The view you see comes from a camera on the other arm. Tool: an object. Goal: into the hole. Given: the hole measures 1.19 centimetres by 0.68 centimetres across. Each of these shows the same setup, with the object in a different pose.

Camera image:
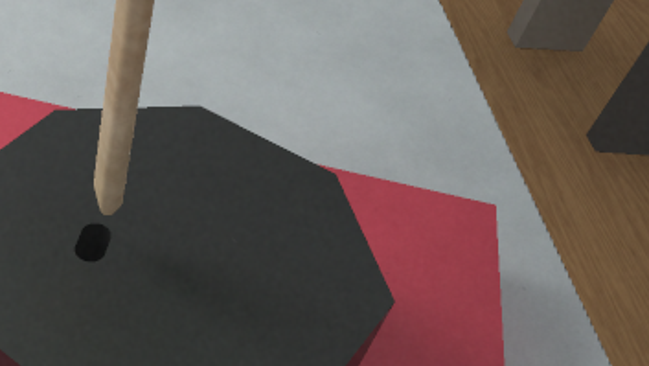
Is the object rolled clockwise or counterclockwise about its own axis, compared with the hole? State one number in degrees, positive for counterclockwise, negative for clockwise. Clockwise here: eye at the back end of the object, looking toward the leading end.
28

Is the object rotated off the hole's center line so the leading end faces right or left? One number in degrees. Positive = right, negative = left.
0

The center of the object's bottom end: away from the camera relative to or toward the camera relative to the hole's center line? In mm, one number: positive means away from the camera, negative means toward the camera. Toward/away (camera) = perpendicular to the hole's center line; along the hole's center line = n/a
1
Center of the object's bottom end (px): [106, 205]
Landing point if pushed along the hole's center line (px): [101, 241]

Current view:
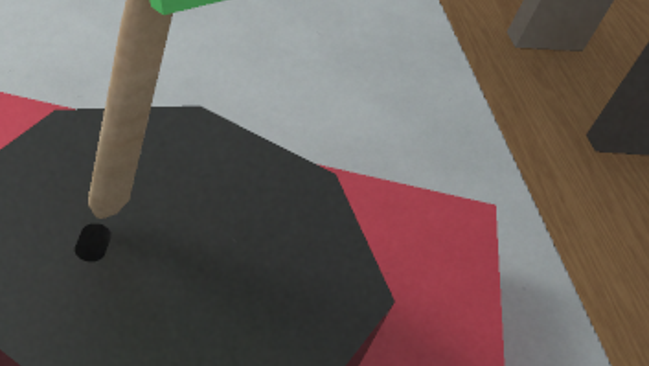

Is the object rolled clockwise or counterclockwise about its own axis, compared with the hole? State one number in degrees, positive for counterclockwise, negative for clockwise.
-43

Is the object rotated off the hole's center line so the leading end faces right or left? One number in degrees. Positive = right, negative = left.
-3

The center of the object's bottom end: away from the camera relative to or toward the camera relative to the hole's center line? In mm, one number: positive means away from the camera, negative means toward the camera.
6
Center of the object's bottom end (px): [106, 211]
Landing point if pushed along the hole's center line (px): [104, 225]

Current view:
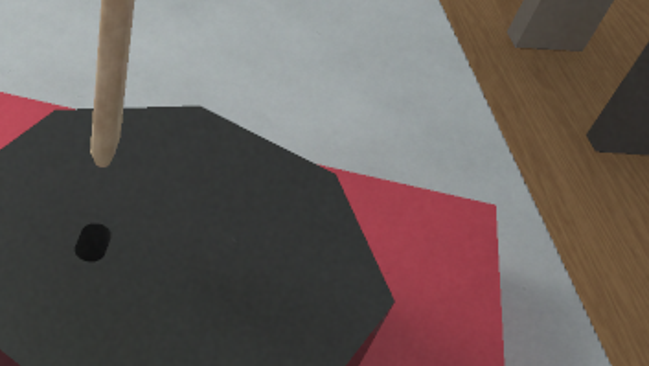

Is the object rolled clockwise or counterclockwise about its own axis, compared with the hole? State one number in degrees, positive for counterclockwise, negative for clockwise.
2

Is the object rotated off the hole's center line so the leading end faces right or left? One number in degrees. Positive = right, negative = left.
2

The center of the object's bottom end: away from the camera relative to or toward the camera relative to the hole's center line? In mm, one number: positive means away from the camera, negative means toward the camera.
2
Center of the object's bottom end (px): [104, 157]
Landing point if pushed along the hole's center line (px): [94, 234]

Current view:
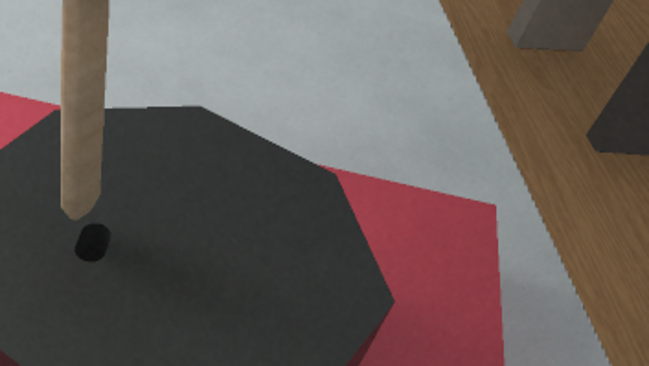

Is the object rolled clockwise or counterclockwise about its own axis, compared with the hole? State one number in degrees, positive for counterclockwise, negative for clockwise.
-30

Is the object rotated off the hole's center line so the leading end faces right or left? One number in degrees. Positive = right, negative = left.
3

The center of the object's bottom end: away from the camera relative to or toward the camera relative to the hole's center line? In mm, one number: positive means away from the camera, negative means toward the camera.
3
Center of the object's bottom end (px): [79, 211]
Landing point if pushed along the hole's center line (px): [77, 231]

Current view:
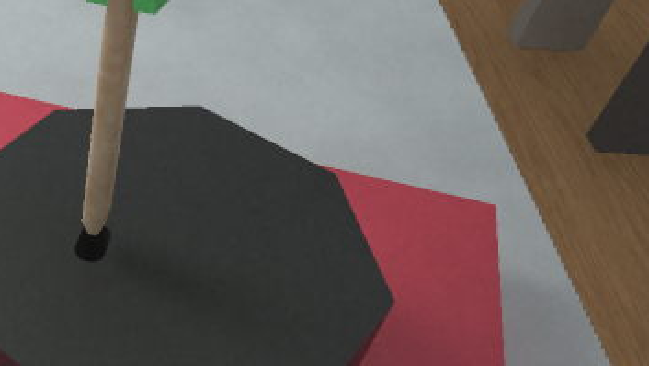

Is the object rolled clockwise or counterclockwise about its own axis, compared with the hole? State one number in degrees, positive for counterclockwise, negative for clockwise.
0

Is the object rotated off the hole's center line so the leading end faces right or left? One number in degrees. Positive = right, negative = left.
0

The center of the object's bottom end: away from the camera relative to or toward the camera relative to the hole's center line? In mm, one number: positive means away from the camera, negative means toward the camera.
0
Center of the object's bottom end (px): [95, 225]
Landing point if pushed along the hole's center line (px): [93, 242]

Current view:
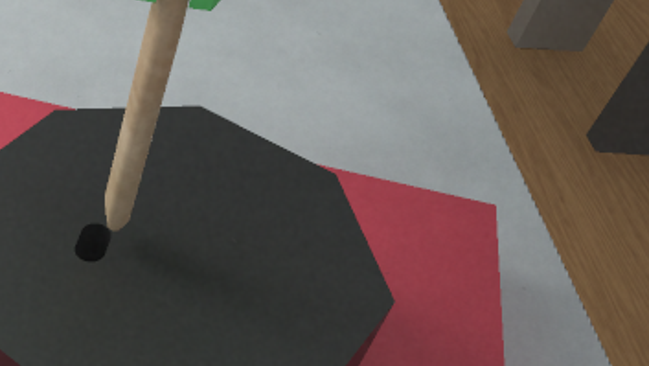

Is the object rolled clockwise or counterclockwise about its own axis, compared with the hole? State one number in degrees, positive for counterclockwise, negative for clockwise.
21

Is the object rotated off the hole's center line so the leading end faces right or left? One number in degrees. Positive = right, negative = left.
-4

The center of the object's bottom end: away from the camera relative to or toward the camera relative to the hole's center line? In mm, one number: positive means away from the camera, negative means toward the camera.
2
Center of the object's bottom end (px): [113, 221]
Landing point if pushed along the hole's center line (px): [111, 237]

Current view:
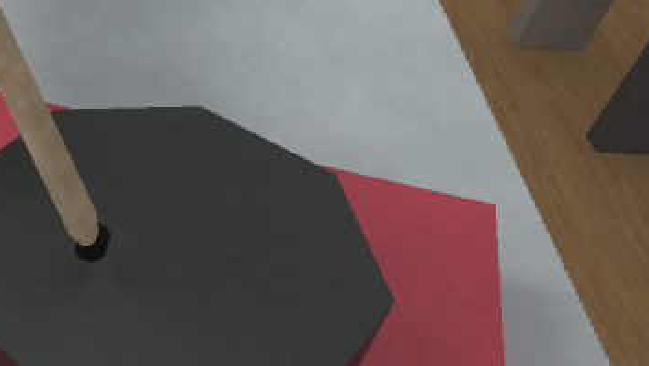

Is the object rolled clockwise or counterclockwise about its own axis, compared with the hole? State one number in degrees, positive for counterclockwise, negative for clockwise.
4

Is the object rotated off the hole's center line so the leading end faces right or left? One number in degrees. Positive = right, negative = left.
29

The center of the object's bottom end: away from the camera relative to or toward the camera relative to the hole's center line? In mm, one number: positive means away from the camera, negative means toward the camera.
-5
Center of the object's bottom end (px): [90, 239]
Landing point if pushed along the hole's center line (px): [87, 259]

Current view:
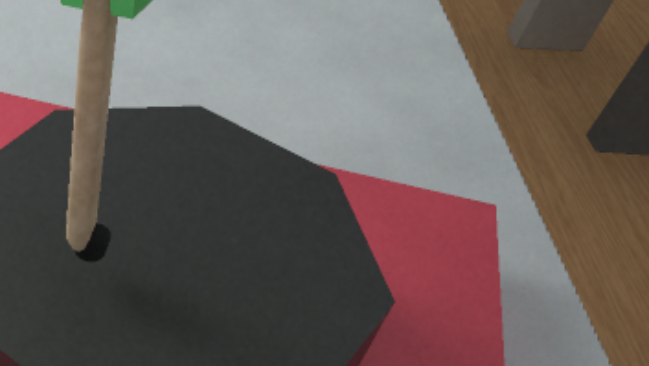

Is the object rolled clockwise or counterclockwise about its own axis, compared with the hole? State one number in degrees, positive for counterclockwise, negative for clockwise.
0

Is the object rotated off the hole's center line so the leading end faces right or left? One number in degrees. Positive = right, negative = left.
1

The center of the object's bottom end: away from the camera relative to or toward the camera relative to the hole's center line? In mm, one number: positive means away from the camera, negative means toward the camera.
-8
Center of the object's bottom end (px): [80, 240]
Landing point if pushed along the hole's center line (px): [77, 269]
